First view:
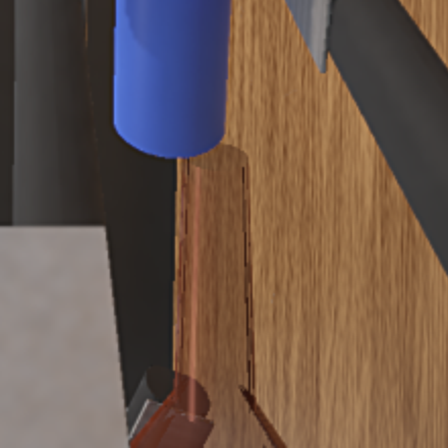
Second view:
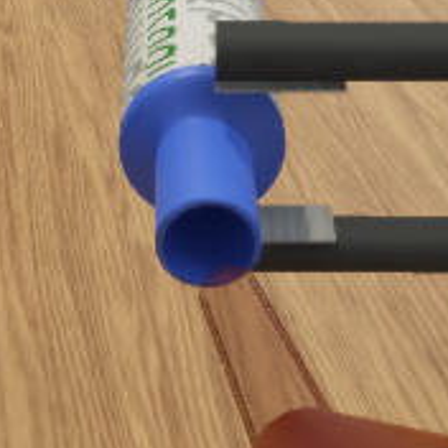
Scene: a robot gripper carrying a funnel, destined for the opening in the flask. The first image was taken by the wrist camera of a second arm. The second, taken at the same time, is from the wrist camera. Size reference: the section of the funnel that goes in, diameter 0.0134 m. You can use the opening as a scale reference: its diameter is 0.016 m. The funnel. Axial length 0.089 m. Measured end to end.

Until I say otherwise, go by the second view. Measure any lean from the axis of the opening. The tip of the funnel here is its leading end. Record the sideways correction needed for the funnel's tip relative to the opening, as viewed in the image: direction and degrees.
Right, 12°
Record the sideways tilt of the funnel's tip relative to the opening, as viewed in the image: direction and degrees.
Left, 12°
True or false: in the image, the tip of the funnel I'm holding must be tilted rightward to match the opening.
True
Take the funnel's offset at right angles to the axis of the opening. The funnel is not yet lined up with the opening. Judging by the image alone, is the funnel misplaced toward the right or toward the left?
Toward the right
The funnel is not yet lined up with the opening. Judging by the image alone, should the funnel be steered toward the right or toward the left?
Toward the left
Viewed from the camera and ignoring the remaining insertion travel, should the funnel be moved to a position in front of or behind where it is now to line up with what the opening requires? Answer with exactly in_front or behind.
in_front
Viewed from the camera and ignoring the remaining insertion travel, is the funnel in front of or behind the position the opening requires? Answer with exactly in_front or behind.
behind
